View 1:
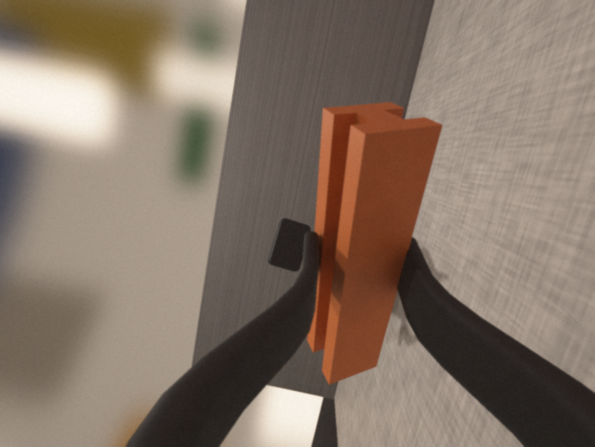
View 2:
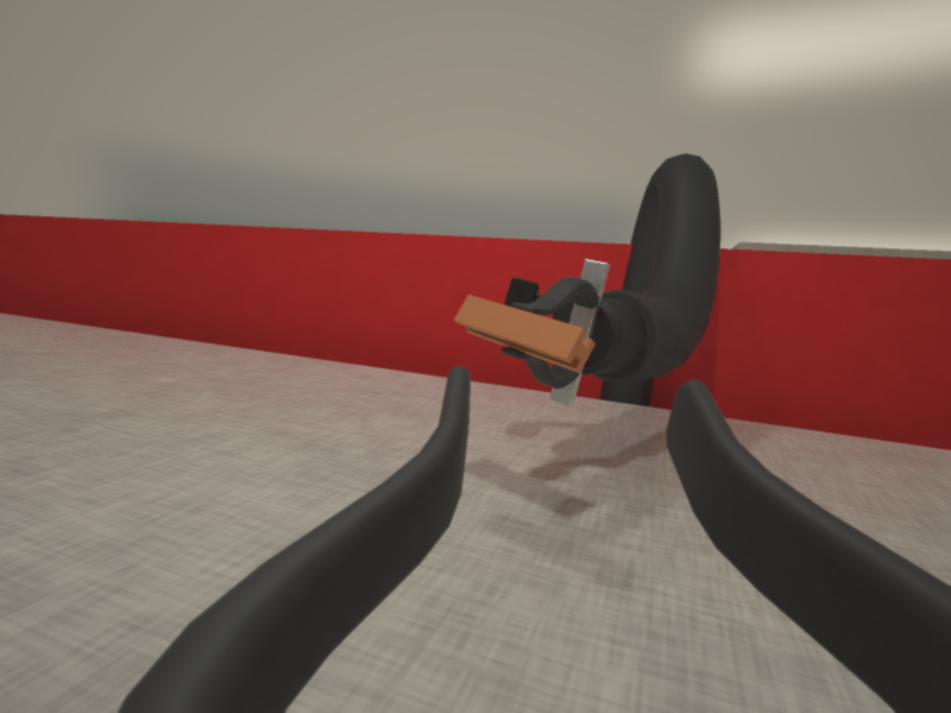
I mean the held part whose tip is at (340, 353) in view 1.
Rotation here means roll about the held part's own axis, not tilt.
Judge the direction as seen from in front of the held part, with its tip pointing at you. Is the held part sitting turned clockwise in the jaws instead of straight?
yes
